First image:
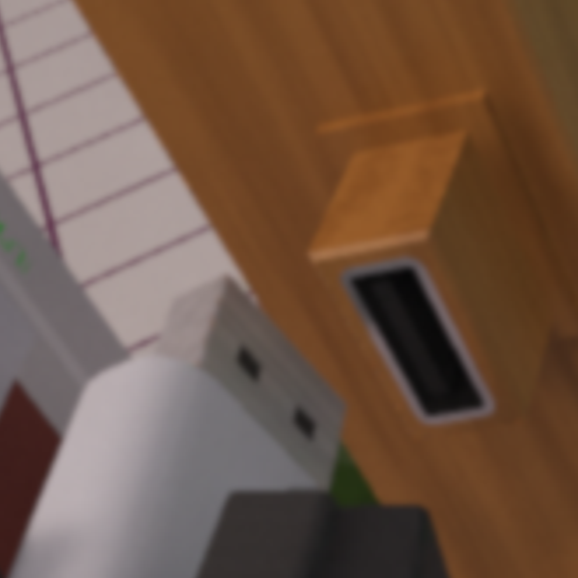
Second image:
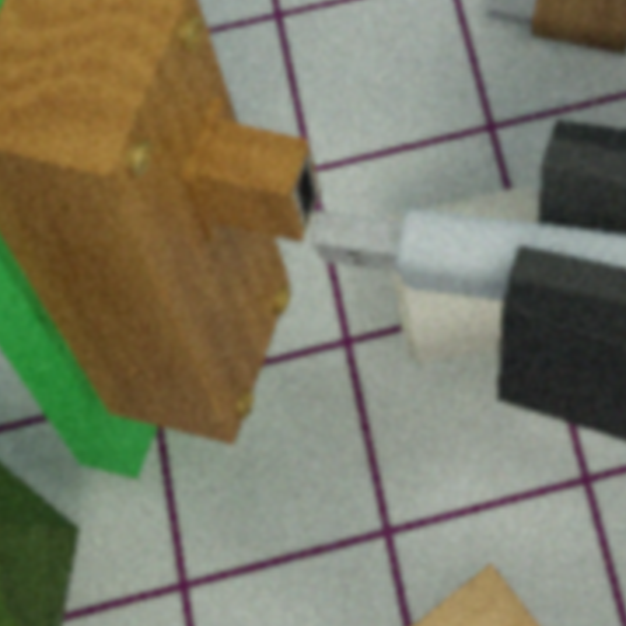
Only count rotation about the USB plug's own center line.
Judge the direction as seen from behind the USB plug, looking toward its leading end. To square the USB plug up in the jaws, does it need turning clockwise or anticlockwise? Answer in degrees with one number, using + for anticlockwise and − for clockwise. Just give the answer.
-23

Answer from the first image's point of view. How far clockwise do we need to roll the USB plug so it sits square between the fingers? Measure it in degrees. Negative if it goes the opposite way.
23
